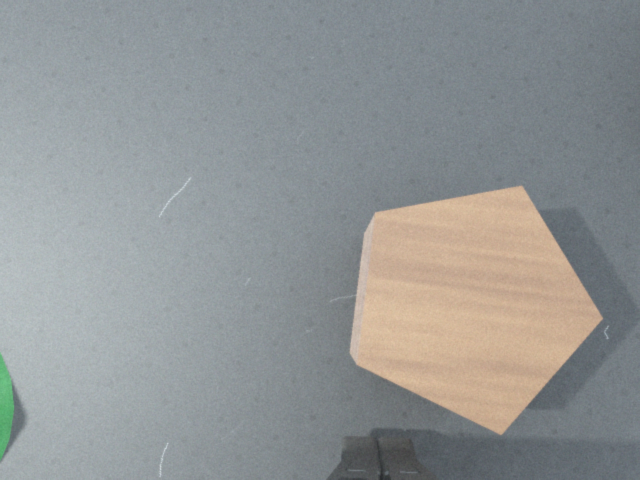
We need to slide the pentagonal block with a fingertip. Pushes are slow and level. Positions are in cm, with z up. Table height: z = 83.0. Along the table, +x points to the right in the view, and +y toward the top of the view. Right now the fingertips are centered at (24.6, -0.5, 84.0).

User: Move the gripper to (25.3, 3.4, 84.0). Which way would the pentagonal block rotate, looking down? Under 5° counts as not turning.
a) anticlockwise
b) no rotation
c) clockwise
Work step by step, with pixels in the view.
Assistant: The push goes from (375, 458) to (396, 328).
In the view, it goes mostly up.
The center of mass is at (453, 302). Projected to the push's height, it's at (445, 302).
The push's line passes left of the center of mass.
Pushing up, left of the center of mass, turns it clockwise.
Answer: c
